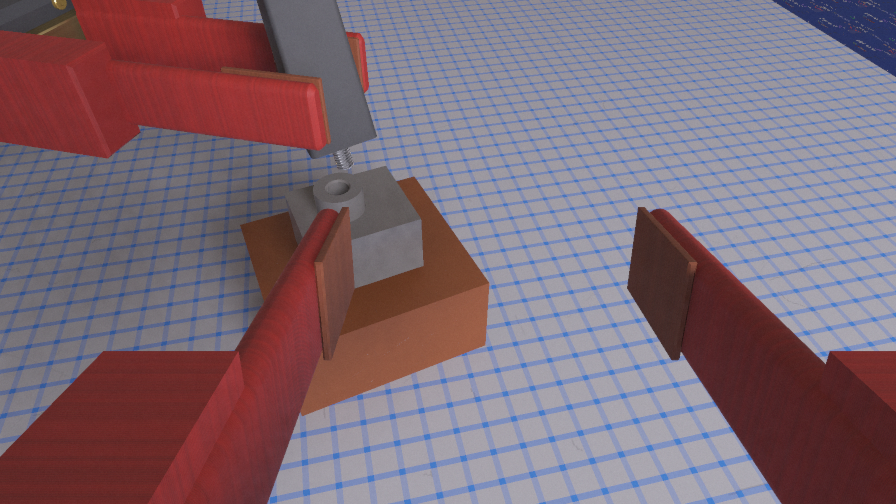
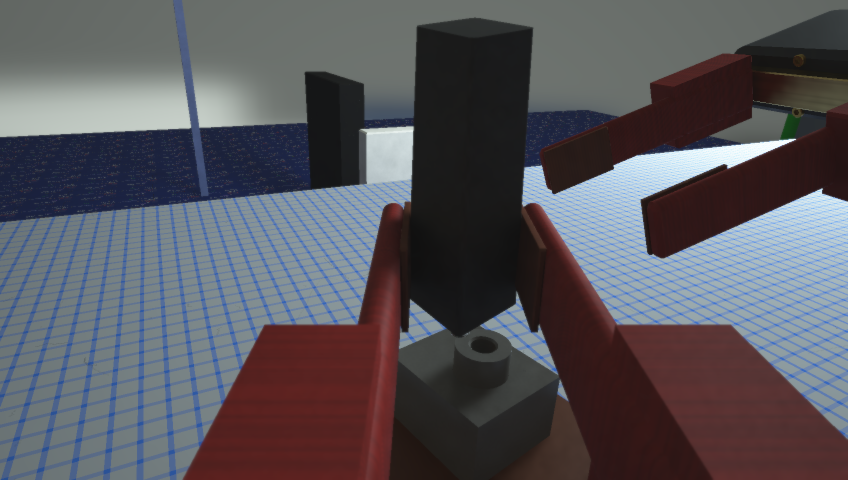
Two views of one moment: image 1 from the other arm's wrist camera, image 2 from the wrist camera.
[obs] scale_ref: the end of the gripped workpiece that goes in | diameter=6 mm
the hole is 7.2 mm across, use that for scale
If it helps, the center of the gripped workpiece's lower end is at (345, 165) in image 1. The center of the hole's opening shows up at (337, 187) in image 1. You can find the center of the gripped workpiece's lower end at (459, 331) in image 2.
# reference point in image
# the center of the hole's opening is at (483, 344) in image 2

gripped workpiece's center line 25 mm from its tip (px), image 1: (324, 96)
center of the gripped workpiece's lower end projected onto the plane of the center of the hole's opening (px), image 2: (458, 342)
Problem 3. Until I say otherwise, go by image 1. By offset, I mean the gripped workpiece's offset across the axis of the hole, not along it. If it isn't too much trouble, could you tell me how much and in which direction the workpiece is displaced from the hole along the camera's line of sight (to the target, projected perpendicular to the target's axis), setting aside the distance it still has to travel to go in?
6 mm away from the camera
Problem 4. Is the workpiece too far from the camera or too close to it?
Too far from the camera, by 6 mm.
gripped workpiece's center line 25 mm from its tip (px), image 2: (463, 257)
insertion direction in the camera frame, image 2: [-0.04, 0.92, 0.39]
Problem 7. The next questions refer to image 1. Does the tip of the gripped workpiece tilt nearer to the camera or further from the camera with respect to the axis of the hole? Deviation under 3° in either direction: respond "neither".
nearer
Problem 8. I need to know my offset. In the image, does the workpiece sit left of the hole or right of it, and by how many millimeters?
Right of it, 4 mm
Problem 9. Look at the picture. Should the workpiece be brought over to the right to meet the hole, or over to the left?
left
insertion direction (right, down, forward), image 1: [0.01, 0.72, 0.70]
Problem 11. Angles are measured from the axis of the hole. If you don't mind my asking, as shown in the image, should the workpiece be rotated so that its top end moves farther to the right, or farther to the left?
Its top end should move 7° farther to the right.
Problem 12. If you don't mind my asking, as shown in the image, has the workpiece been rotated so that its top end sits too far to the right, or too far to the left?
Its top end sits 7° too far to the left.
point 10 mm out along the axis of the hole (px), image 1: (333, 162)
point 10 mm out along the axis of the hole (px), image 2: (486, 314)
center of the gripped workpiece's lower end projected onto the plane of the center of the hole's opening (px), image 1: (347, 175)
